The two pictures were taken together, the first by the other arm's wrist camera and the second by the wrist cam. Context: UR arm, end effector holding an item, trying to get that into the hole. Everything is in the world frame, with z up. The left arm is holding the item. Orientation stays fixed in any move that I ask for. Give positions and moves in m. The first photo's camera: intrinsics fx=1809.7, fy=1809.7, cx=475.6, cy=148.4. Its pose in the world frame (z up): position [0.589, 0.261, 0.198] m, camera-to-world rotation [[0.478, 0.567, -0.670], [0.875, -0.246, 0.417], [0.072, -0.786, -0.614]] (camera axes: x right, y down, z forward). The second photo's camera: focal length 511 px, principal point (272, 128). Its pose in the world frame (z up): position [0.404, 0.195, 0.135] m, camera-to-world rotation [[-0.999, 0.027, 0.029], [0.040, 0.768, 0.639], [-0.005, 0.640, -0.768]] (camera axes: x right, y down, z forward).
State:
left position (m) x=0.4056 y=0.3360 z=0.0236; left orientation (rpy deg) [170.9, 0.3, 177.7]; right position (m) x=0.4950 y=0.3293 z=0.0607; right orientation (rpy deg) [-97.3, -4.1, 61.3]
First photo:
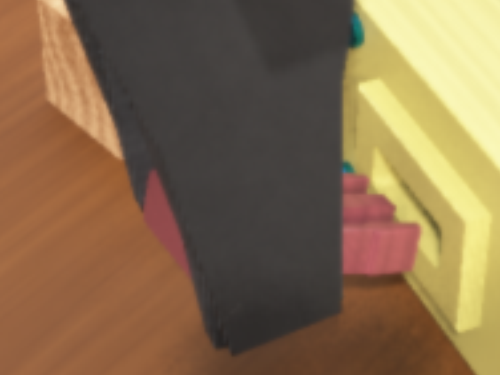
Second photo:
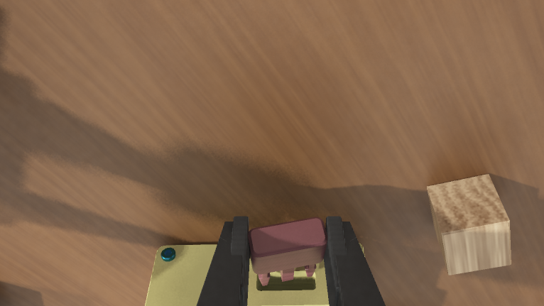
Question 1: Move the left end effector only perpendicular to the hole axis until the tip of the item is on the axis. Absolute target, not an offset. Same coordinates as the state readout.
x=0.4055 y=0.3360 z=0.0255
